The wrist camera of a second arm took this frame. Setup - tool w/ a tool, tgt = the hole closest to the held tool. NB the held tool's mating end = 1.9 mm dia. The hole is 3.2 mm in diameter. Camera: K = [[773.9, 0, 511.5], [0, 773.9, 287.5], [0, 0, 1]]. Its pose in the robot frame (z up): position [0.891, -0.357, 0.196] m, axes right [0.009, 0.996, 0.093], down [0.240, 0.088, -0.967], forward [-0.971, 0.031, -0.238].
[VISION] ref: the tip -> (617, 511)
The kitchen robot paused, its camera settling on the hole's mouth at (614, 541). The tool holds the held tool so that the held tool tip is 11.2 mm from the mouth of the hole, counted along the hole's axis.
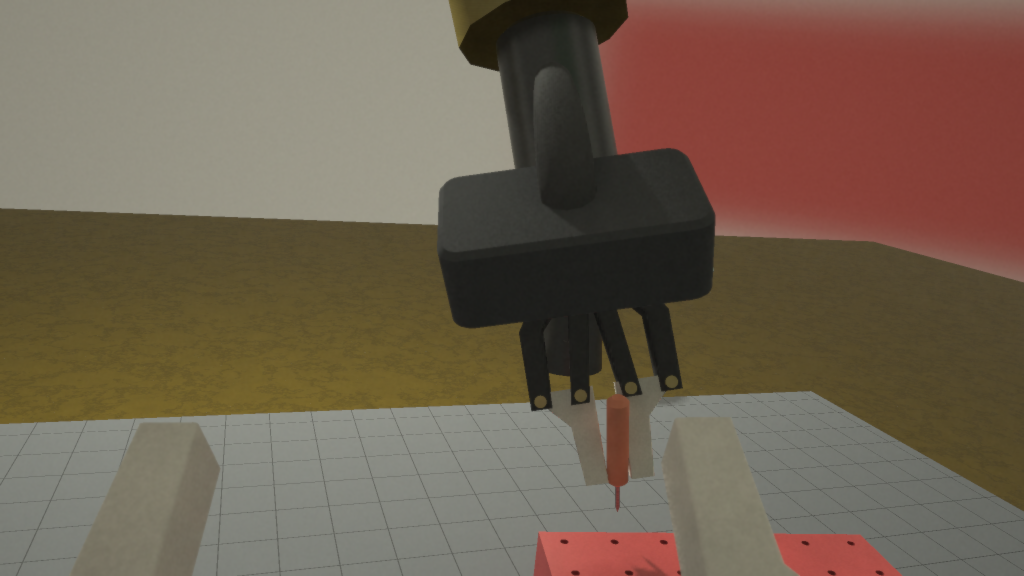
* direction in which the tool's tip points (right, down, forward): [0.06, 0.89, 0.44]
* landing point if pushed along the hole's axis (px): (613, 537)
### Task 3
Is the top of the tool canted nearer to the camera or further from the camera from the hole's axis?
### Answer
nearer
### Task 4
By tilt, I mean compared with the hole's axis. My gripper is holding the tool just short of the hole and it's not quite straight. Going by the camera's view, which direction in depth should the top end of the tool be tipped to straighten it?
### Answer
Away from the camera
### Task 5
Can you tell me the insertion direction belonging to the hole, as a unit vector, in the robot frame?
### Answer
[0.00, 0.00, -1.00]
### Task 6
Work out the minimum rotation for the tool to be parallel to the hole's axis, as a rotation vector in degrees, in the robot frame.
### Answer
[-9, -12, 0]
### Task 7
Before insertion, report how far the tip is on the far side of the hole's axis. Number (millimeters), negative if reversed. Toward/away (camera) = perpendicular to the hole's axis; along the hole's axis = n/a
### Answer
2.9
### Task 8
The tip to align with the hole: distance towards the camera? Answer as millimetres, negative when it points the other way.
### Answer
2.9
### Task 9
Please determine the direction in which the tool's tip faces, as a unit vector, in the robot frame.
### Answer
[-0.22, 0.15, -0.96]
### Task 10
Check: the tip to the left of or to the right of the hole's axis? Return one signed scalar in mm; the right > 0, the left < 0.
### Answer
-0.5
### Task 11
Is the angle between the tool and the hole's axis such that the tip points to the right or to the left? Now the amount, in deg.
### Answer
right, 6°
